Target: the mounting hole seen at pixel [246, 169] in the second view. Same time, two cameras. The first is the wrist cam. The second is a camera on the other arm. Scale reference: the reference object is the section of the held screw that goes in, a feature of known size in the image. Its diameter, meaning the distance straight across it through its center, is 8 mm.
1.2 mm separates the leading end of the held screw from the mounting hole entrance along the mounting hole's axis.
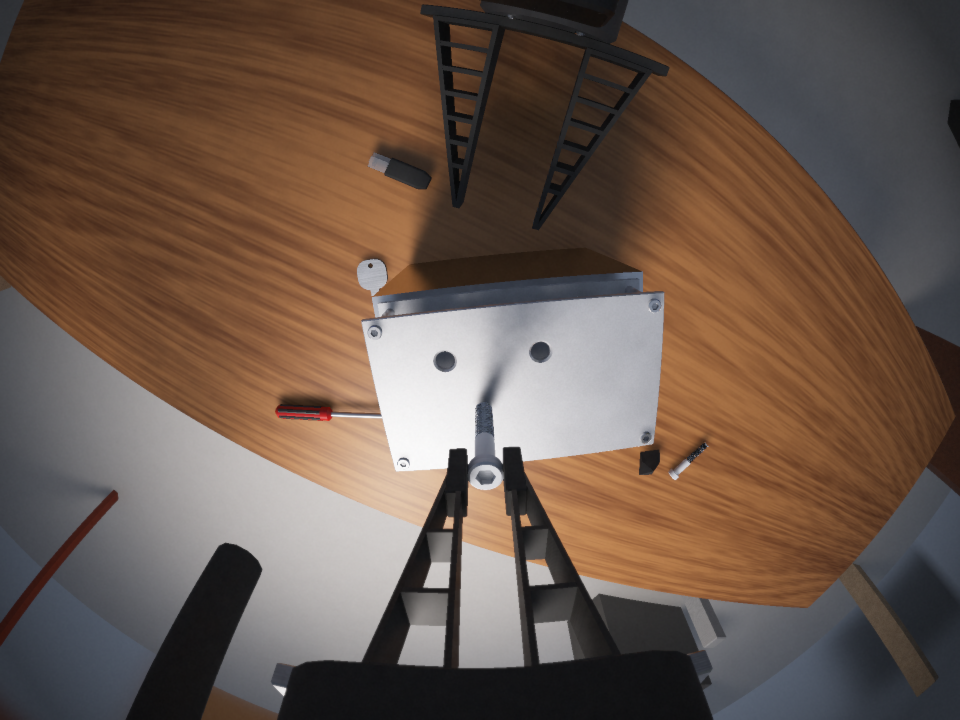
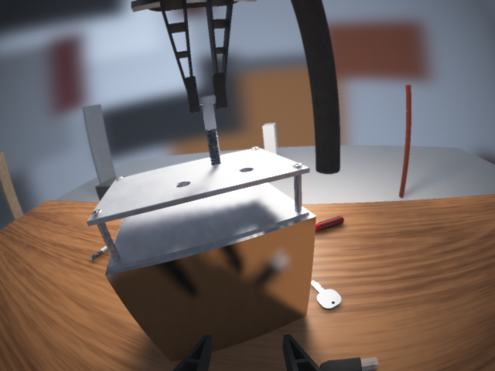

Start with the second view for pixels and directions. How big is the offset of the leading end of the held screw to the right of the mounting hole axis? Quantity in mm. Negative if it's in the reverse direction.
-19.6
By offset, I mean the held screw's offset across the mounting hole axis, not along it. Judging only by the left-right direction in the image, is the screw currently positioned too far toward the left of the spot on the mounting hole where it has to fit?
Yes
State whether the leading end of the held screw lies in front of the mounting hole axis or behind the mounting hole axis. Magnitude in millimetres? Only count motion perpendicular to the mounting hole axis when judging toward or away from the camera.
20.0 mm behind
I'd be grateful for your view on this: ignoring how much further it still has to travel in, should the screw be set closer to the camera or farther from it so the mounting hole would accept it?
closer
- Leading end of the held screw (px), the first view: (483, 409)
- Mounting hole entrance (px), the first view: (445, 361)
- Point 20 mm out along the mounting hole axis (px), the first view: (441, 380)
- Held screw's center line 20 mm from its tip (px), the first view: (484, 433)
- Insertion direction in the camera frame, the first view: [-0.01, -0.37, 0.93]
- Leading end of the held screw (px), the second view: (216, 164)
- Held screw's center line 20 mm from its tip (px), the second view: (212, 137)
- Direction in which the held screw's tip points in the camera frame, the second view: [0.11, 0.93, 0.36]
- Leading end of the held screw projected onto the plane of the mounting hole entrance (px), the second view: (216, 165)
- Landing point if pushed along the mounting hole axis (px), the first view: (483, 408)
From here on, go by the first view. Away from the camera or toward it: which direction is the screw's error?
Away from the camera.
